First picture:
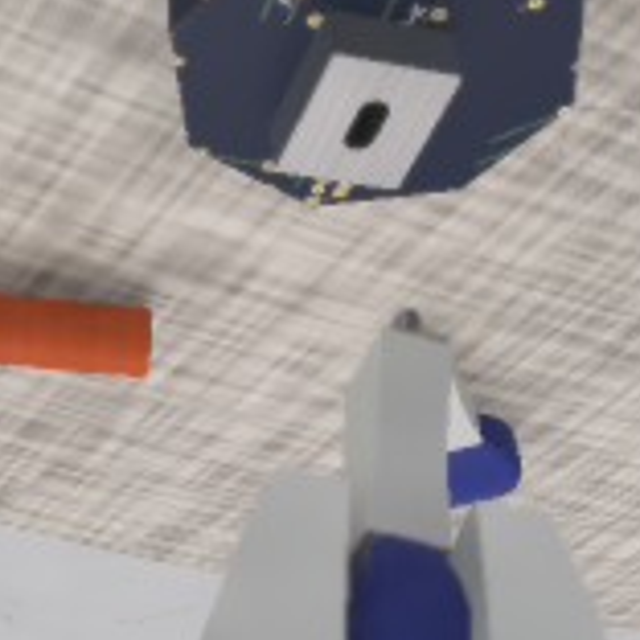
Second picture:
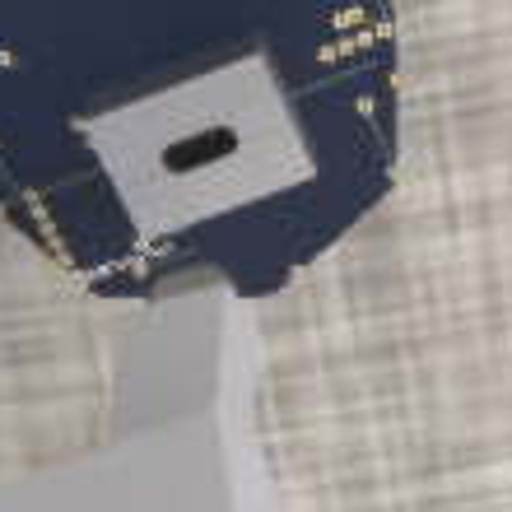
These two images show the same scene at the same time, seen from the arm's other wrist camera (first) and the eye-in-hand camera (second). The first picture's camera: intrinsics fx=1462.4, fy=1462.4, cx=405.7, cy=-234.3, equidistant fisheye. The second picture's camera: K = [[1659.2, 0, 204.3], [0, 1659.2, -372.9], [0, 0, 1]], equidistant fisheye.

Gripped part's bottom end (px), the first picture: [401, 329]
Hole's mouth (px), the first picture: [366, 125]
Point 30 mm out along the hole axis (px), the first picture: [407, 368]
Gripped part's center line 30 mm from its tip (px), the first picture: [385, 592]
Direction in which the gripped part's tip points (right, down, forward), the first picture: [0.04, -0.38, 0.92]
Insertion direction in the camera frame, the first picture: [-0.14, -0.56, 0.82]
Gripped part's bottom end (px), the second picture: [191, 278]
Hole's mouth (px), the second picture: [199, 149]
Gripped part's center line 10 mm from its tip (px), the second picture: [185, 367]
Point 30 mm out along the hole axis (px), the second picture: [189, 304]
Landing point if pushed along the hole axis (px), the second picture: [199, 149]
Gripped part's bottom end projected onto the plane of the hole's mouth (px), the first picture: [366, 125]
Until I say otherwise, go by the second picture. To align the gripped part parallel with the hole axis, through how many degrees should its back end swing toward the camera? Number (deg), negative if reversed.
+16
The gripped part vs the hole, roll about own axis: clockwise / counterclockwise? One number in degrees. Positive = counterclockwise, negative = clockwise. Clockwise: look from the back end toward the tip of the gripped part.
0
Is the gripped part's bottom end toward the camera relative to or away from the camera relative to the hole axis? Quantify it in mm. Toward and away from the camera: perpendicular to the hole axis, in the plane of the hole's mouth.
0.0 mm
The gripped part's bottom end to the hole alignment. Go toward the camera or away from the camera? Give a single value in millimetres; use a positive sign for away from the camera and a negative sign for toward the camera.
0.0
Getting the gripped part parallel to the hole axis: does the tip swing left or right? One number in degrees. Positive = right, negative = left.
0
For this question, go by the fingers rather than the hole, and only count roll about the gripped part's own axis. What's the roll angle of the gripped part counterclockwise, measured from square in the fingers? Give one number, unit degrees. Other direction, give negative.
-9
